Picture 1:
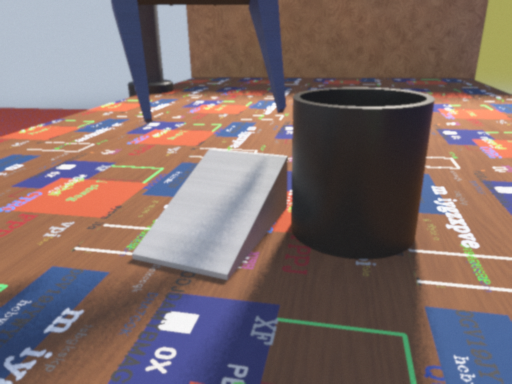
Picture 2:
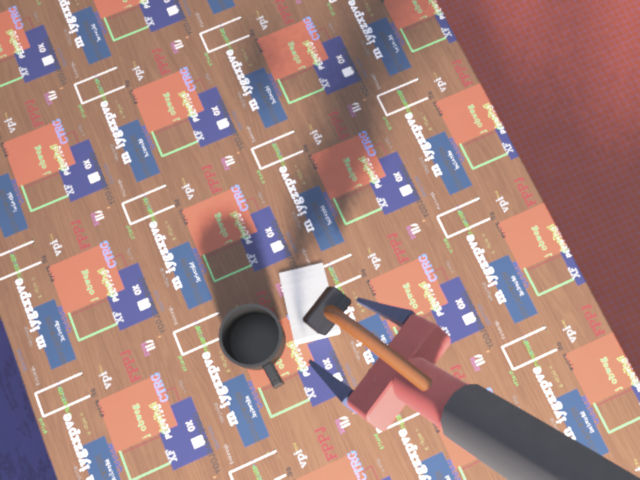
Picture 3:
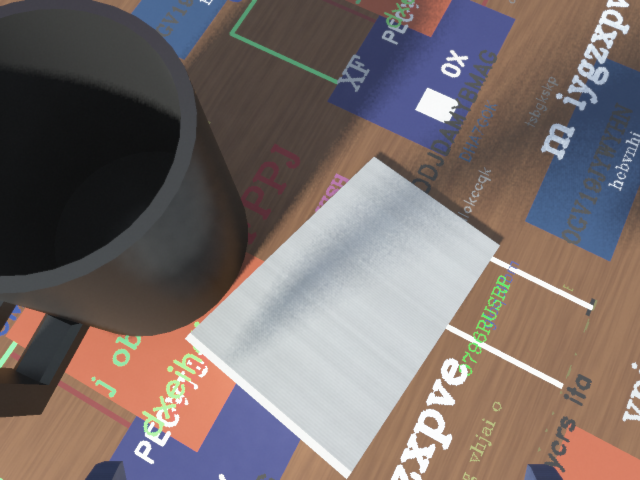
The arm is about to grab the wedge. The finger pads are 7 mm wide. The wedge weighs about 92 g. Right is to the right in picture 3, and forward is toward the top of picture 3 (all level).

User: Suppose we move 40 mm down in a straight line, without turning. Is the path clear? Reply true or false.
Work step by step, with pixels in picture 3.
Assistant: Path of the gripper's tip: (324, 472) to (324, 451)
Height above the table: 60 mm to 19 mm
Nothing is in the way.
Answer: true
